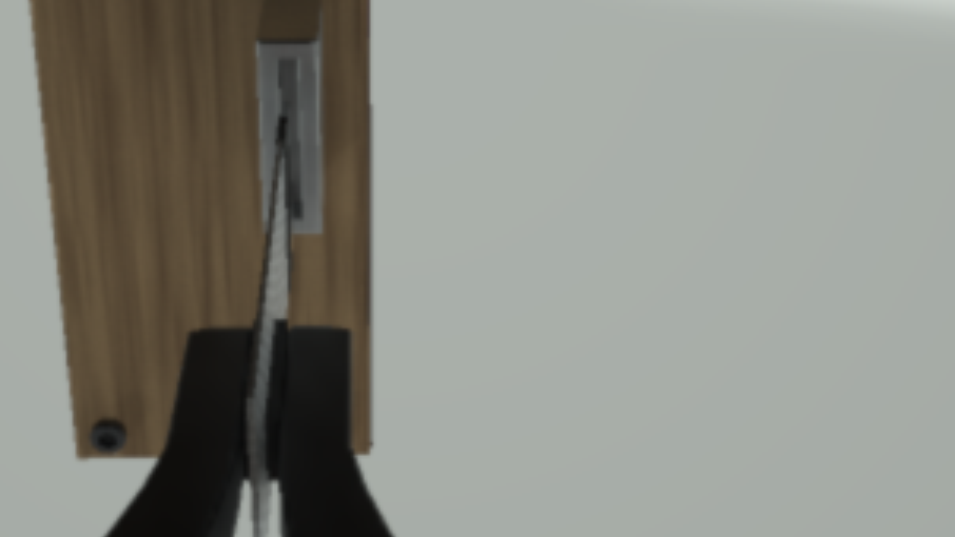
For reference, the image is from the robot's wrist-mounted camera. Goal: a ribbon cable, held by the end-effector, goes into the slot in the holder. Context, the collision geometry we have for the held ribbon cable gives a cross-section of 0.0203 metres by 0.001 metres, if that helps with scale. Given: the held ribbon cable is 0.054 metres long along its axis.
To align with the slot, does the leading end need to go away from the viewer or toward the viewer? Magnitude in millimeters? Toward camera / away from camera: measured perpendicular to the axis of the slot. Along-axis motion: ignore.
3.8 mm toward
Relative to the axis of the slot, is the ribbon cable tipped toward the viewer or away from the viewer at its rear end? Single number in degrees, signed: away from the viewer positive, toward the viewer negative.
0
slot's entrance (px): (290,140)
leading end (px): (287,176)
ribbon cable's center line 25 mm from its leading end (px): (275,294)
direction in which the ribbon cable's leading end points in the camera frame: [-0.02, -0.35, 0.94]
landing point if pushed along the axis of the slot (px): (288,168)
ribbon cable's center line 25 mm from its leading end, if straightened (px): (275,293)
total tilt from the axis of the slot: 0°
